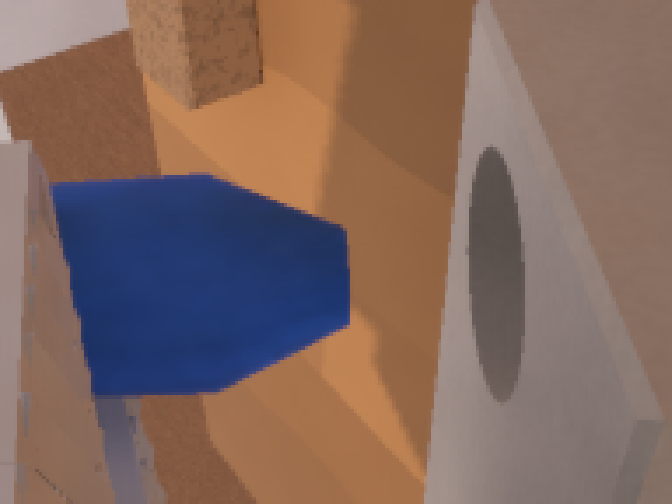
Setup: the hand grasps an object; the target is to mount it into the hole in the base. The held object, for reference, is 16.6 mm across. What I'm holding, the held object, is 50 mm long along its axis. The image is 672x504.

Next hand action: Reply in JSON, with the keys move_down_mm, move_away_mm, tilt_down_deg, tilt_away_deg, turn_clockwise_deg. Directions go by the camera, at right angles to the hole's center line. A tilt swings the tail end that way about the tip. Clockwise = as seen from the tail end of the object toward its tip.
{"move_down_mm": 0.4, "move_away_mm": -0.2, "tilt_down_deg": 0, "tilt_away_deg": 0, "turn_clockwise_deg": 0}
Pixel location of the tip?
(346, 276)
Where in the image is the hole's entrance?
(493, 274)
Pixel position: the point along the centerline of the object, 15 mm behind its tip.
(145, 286)
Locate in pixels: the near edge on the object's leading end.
(349, 276)
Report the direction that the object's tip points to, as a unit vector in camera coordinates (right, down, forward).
[0.99, -0.05, -0.15]
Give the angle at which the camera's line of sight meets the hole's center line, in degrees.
78°
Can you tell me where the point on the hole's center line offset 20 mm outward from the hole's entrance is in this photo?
(215, 287)
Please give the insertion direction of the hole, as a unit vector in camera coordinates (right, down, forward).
[0.99, -0.05, -0.14]
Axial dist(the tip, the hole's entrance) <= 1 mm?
no
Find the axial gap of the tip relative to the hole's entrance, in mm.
10.3 mm
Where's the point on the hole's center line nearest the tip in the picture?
(346, 281)
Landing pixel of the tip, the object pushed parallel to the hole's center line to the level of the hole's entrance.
(492, 269)
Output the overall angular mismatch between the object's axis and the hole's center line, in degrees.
0°
